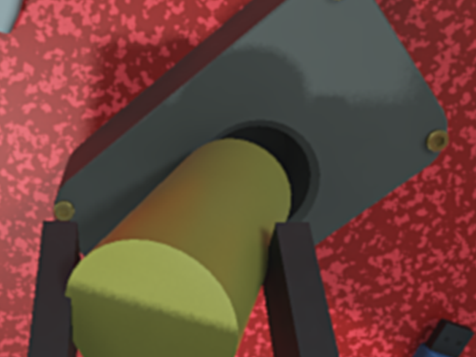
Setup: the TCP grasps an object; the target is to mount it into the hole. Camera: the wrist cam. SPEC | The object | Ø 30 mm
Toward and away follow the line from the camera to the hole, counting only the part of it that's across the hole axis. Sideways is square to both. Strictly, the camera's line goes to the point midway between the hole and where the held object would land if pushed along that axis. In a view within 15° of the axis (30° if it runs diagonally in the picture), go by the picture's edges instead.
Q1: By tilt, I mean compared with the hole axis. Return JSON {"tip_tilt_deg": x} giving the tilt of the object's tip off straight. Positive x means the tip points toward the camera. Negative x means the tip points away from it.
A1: {"tip_tilt_deg": -10.4}
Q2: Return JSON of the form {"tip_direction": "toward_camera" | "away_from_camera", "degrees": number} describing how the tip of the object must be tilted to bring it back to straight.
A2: {"tip_direction": "toward_camera", "degrees": 10.4}
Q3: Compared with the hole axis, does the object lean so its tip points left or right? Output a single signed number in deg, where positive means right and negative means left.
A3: 17.8
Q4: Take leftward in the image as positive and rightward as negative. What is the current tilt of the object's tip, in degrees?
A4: -17.8°
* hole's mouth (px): [255, 184]
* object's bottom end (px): [231, 196]
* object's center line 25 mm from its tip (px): [207, 232]
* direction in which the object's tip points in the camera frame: [0.32, -0.38, 0.87]
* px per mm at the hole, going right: 3.8
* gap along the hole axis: 8.4 mm
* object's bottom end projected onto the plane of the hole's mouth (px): [226, 185]
